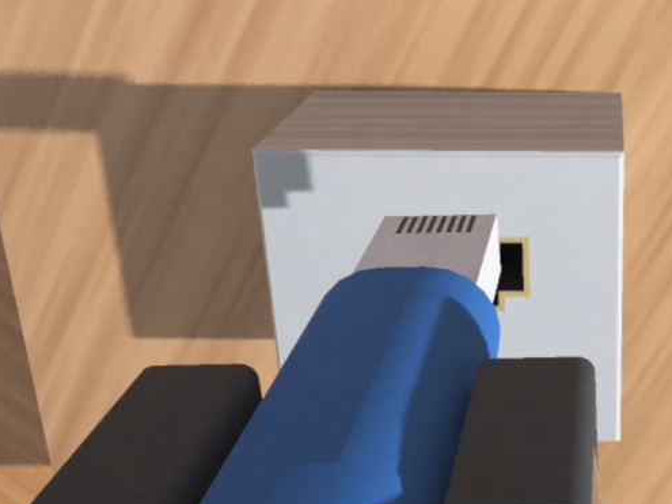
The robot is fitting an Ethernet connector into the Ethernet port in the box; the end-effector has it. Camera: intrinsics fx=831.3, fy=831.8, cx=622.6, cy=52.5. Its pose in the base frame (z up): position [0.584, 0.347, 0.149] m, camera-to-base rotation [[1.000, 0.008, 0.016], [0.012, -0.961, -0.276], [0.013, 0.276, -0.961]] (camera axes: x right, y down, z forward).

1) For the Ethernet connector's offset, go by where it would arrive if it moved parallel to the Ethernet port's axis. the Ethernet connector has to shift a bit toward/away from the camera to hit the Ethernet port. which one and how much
away, 12.3 mm
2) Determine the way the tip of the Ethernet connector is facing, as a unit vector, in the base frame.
[0.00, 0.00, -1.00]
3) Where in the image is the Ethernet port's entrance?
(476, 267)
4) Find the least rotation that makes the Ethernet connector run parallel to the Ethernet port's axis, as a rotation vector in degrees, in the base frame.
[0, 0, 0]
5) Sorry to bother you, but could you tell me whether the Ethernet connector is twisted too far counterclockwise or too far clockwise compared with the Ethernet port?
Counterclockwise
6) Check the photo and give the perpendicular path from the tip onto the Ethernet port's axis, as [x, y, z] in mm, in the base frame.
[0.3, -13.1, 0.0]
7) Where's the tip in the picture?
(443, 242)
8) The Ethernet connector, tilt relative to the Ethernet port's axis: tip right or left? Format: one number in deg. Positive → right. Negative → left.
0
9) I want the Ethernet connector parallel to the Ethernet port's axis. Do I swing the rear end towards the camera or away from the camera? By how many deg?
0°
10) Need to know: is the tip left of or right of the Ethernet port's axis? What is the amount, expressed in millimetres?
4.5 mm left
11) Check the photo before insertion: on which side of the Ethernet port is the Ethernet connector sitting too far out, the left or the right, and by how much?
The left, 4.5 mm
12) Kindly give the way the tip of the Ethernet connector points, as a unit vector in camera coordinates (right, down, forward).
[-0.01, -0.28, 0.96]
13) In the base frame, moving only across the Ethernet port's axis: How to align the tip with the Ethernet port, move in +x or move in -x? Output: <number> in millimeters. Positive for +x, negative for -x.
0.3
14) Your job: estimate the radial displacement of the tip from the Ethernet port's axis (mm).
13.1
